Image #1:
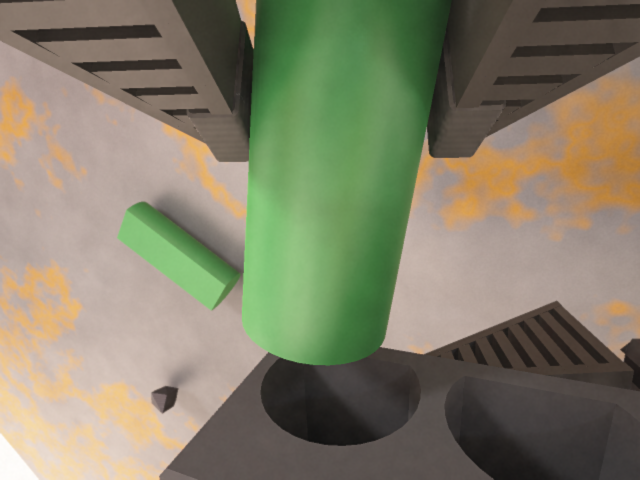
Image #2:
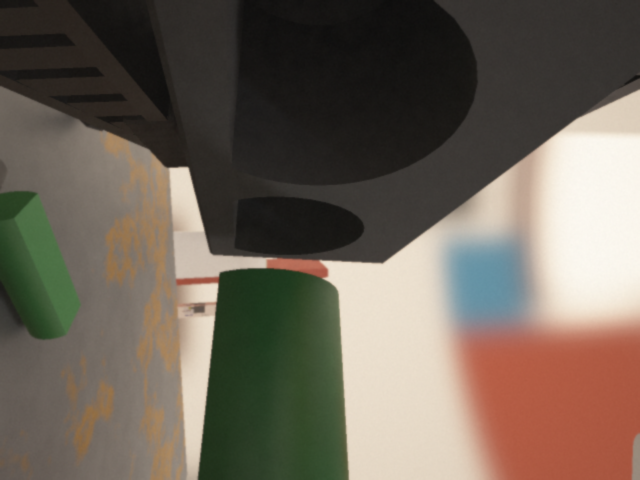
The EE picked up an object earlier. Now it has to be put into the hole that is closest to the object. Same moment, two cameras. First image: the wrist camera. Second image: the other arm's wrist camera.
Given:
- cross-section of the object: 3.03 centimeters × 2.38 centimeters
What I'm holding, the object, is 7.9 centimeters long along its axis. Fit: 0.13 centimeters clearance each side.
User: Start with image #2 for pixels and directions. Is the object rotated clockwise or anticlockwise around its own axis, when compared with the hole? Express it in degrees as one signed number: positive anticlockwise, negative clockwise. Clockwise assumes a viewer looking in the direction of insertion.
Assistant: 1
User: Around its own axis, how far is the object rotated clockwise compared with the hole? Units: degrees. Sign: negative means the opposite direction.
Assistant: -1
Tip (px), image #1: (314, 318)
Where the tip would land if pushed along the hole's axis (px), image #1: (317, 368)
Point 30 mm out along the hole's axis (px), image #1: (335, 245)
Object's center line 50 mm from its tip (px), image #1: (345, 58)
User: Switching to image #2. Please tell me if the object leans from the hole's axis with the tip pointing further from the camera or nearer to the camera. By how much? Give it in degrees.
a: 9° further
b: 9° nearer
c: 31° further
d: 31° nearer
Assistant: a
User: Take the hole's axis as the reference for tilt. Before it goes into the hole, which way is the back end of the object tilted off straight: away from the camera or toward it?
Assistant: The back end is tilted 9° toward the camera.
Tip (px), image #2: (266, 297)
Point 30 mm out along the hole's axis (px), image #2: (279, 389)
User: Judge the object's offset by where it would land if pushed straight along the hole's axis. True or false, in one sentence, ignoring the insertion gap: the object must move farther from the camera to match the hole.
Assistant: False, it must not move farther from the camera.
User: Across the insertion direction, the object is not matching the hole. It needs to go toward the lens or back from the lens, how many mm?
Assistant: Toward the lens, 5.9 mm.
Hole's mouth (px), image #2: (283, 231)
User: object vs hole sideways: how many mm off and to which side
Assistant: 3.1 mm, left
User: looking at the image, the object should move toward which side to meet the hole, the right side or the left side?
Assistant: the right side
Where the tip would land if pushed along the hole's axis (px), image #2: (268, 240)
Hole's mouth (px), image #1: (339, 381)
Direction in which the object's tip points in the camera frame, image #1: [-0.11, 0.94, 0.34]
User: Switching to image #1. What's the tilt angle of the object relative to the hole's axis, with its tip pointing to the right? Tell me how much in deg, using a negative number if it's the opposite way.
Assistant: -9
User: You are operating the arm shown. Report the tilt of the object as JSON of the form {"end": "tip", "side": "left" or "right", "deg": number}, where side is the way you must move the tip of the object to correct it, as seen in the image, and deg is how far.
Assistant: {"end": "tip", "side": "right", "deg": 9}
